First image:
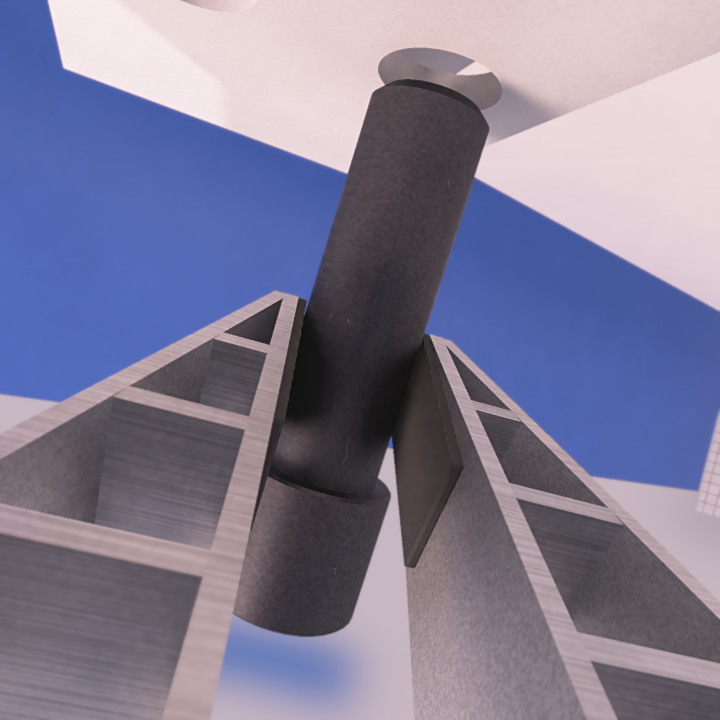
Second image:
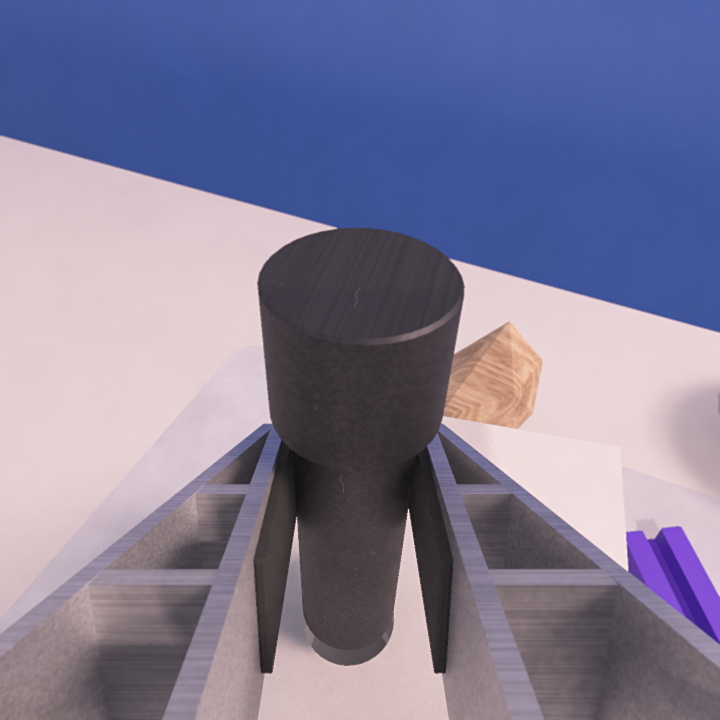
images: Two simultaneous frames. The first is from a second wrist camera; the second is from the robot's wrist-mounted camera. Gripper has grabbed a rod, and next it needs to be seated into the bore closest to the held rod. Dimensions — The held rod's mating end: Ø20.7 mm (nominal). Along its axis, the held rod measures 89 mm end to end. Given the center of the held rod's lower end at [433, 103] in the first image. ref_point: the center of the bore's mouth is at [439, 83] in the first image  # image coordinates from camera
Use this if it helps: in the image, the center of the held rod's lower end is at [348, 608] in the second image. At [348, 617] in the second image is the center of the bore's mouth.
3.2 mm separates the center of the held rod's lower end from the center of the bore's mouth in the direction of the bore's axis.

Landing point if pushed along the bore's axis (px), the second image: [348, 613]
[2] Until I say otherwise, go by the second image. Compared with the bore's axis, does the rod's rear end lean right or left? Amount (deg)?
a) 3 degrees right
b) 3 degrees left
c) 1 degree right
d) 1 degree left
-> a
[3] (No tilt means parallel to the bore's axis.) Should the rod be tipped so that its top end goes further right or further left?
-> left
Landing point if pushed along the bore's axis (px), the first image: [437, 85]
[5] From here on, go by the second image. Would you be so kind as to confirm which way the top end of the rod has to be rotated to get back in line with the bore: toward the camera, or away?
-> Toward
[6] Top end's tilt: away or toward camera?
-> away
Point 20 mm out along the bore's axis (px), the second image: [345, 578]
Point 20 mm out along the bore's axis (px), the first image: [410, 200]
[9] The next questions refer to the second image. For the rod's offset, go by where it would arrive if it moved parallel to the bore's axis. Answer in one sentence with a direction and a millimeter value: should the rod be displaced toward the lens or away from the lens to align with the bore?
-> It should be displaced 0.9 mm toward the lens.
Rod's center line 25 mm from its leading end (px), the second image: [350, 547]
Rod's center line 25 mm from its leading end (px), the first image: [388, 247]
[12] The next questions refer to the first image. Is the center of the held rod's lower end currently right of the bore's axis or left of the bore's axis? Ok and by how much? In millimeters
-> 0.1 mm left
